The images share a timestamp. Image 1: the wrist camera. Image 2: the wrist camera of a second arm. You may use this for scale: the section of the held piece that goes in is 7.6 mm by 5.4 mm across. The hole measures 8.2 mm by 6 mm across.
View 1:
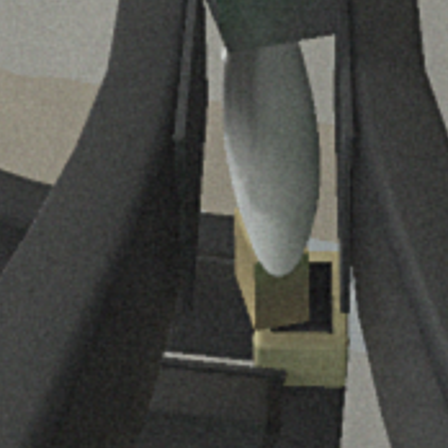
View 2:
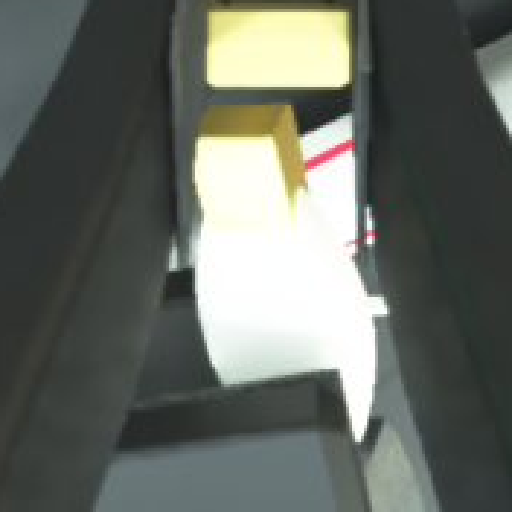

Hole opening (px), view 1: (302, 296)
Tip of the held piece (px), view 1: (271, 299)
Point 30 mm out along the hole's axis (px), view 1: (311, 99)
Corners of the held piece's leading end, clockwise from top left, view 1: (236, 278), (287, 267), (309, 321), (255, 333)
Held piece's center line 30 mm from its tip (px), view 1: (269, 50)
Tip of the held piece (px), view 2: (238, 120)
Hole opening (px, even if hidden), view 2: (278, 58)
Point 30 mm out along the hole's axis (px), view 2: (280, 351)
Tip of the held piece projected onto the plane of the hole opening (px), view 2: (238, 77)
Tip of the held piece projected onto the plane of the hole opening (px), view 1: (271, 323)

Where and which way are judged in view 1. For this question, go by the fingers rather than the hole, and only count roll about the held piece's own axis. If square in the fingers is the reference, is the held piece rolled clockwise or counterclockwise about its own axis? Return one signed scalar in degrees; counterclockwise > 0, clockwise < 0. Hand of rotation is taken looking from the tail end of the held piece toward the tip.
15.9

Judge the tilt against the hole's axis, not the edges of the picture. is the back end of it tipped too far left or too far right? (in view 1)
left

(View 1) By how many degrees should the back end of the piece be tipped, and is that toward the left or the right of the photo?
1.8°, toward the right.

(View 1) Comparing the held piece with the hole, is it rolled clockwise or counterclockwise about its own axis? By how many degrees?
Counterclockwise, 15.9°

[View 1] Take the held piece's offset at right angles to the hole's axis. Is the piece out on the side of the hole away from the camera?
No

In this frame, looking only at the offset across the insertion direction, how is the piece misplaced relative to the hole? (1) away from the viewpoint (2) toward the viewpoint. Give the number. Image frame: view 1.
2

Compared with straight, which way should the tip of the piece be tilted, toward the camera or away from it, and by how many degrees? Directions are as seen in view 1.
Away from the camera, 10.9°

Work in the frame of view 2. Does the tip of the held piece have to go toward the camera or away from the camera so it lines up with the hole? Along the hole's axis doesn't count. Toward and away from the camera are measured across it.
Away

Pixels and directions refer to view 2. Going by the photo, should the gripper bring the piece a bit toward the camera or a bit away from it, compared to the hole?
A bit away from the camera, 3.0 mm.

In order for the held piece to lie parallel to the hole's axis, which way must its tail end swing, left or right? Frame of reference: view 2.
Left

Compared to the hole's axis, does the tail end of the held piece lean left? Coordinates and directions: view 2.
No
